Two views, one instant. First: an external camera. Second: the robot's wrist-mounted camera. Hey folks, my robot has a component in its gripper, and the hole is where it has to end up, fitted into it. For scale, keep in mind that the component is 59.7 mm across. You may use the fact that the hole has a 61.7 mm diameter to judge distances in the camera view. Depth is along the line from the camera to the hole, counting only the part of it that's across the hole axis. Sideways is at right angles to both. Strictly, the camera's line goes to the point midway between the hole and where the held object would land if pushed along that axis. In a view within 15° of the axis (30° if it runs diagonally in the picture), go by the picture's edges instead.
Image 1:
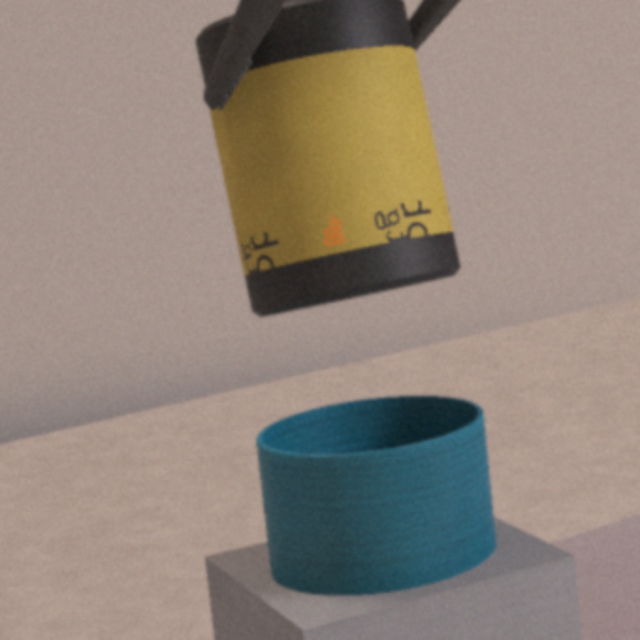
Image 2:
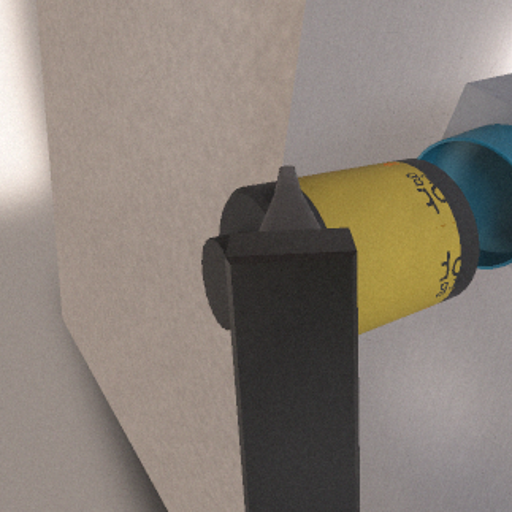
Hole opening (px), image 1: (370, 423)
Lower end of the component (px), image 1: (359, 296)
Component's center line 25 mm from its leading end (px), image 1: (340, 210)
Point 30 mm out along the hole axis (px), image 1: (360, 320)
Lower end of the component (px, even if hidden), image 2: (422, 227)
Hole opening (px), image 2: (465, 204)
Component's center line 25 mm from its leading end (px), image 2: (377, 239)
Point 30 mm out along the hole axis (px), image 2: (431, 222)
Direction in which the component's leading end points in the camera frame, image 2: [0.86, -0.10, 0.50]
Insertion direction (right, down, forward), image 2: [0.74, -0.18, 0.65]
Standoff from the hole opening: 37.0 mm
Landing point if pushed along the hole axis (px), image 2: (465, 203)
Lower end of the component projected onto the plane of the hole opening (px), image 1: (372, 423)
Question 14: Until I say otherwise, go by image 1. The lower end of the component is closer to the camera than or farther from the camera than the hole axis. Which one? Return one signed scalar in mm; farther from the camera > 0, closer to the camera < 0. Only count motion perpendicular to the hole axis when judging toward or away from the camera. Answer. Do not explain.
0.0
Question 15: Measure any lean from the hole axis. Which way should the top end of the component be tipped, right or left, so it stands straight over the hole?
It should be tipped right.
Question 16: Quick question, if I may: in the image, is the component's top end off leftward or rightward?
It is off 5.9° leftward.
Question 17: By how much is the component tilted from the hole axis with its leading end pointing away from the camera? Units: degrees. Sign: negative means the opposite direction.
-10.4
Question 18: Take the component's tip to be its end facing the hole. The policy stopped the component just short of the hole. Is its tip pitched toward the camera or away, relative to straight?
Its tip is pitched toward the camera.
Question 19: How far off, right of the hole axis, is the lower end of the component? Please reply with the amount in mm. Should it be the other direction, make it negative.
+0.4
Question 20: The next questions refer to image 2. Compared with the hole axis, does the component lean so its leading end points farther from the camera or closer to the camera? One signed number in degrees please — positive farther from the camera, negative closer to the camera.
-7.1
